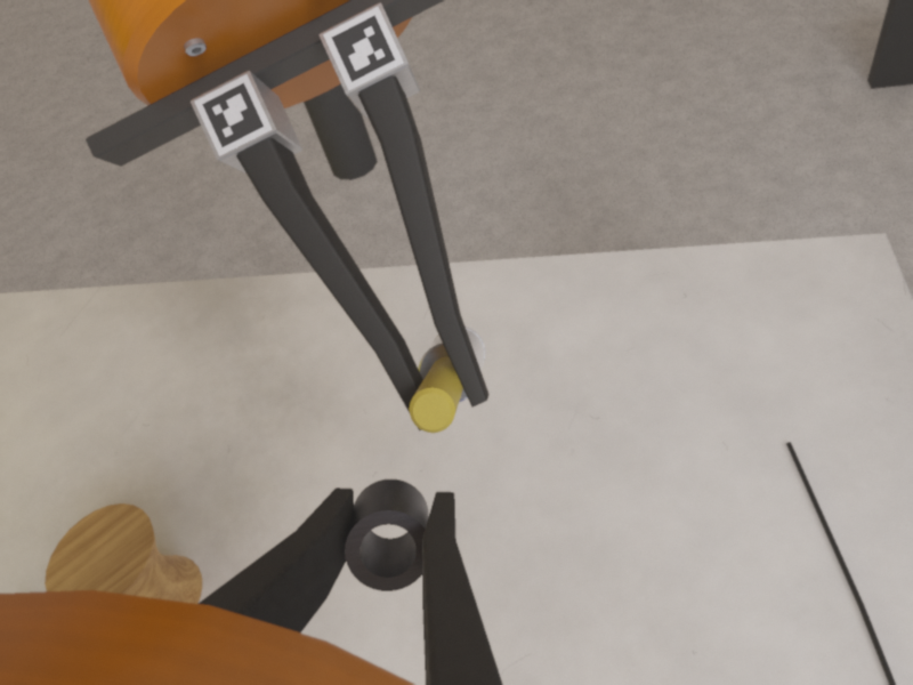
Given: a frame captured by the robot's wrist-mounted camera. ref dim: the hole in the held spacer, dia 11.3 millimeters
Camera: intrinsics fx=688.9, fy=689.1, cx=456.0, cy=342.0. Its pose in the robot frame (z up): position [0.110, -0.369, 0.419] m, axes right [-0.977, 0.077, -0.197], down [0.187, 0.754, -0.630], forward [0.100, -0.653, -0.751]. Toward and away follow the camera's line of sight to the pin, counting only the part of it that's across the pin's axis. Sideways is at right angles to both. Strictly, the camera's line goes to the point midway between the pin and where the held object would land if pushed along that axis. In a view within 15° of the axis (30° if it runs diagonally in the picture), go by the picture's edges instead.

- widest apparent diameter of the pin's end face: 38 px
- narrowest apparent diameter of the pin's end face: 36 px
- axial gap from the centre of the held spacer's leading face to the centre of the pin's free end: 1.3 mm
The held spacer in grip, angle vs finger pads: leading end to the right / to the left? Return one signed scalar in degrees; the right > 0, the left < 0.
-8
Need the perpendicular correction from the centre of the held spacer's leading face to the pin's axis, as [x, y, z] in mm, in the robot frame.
[-14.0, -14.3, 16.1]
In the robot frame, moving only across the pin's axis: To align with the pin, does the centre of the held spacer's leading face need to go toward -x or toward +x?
-x
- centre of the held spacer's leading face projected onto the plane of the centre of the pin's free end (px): [391, 512]
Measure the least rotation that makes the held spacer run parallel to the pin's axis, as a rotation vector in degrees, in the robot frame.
[2, 5, -6]
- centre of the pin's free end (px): [431, 411]
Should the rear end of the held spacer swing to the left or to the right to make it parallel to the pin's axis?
left
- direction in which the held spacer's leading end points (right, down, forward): [-0.07, -0.16, 0.99]
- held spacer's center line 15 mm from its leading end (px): [388, 543]
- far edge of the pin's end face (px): [424, 428]
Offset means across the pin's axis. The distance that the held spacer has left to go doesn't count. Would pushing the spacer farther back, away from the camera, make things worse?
Yes
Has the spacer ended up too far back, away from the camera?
Yes
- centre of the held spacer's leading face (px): [390, 514]
